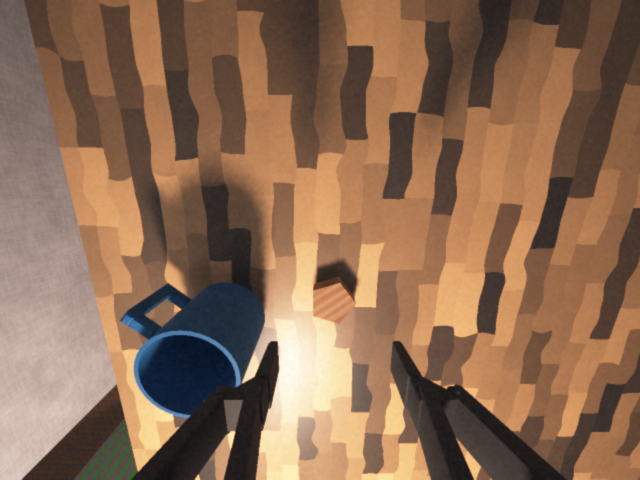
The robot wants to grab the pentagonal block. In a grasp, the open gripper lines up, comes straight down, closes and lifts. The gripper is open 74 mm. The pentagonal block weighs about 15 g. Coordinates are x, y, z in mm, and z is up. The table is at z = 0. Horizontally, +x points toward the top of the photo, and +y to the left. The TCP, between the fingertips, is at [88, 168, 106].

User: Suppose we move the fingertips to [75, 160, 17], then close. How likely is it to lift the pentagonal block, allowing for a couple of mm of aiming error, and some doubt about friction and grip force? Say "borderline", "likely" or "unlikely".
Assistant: borderline

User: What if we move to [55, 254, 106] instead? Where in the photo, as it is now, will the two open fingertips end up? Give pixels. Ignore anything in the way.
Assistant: [156, 396] and [262, 396]

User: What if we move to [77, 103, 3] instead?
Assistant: [354, 296] and [421, 296]

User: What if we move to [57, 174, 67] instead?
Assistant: [281, 353] and [367, 353]

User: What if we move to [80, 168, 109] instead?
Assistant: [278, 368] and [391, 368]

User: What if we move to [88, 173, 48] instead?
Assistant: [284, 308] and [366, 308]

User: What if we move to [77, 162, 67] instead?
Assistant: [294, 333] and [382, 333]

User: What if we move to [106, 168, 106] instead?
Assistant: [277, 331] and [393, 331]

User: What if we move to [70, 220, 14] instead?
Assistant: [245, 307] and [314, 307]
